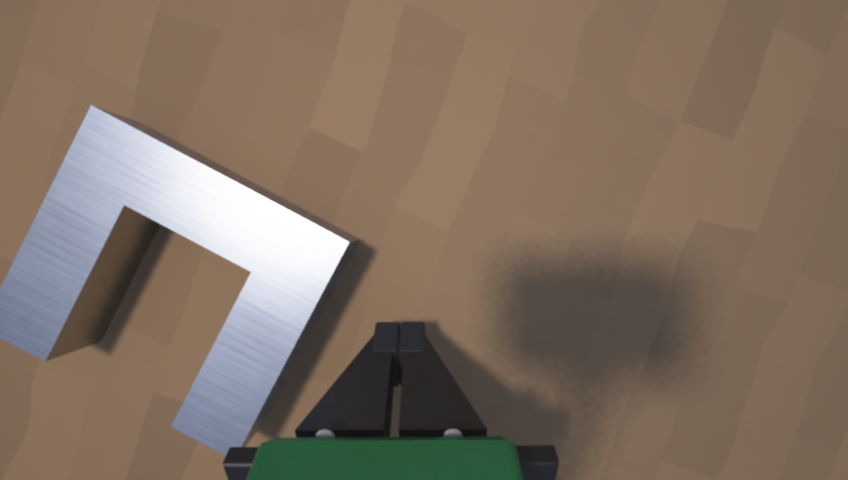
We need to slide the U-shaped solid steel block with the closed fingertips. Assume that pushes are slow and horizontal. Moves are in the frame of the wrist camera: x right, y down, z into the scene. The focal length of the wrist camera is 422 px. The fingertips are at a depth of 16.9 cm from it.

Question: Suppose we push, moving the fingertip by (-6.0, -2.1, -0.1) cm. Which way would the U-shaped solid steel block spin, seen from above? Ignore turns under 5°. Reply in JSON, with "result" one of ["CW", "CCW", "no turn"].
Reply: {"result": "no turn"}
